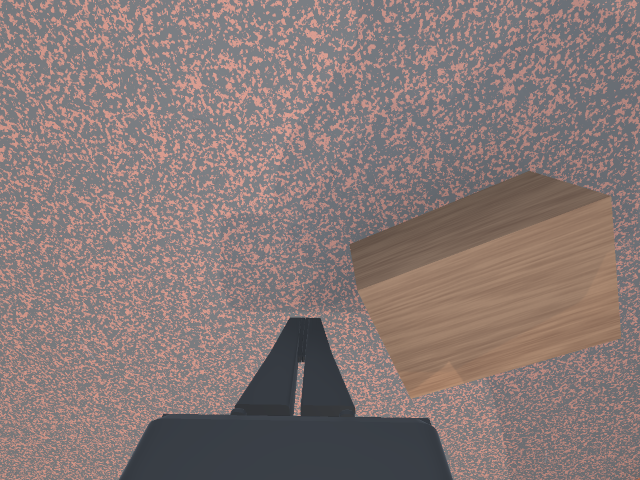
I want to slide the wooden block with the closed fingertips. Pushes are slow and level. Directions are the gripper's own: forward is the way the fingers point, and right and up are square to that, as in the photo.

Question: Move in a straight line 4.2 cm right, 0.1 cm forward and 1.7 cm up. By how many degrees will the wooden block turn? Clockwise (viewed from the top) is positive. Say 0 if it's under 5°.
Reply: 0

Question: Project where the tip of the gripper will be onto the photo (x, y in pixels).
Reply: (392, 292)

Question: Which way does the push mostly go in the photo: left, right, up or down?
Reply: right

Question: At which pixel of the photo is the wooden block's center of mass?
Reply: (469, 285)

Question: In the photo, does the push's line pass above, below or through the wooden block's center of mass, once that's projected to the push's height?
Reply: Through it
